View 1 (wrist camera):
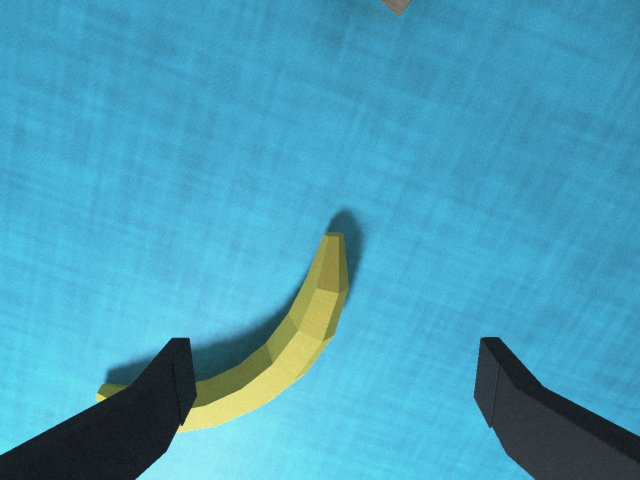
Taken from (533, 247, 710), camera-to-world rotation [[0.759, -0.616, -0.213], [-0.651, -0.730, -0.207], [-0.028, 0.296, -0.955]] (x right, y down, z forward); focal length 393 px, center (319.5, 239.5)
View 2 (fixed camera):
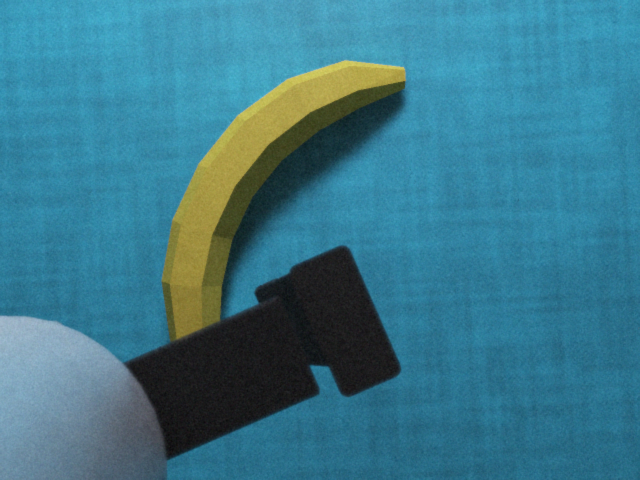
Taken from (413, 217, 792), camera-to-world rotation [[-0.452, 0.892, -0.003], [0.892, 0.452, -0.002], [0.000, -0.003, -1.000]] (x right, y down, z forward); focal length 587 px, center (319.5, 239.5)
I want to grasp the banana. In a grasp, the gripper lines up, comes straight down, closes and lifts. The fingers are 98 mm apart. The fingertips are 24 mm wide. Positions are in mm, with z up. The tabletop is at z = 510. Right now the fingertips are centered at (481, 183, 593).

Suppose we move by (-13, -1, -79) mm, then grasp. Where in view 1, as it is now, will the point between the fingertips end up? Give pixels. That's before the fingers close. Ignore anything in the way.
(314, 294)

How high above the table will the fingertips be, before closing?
4 mm

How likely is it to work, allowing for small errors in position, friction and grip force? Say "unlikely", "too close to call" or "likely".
likely
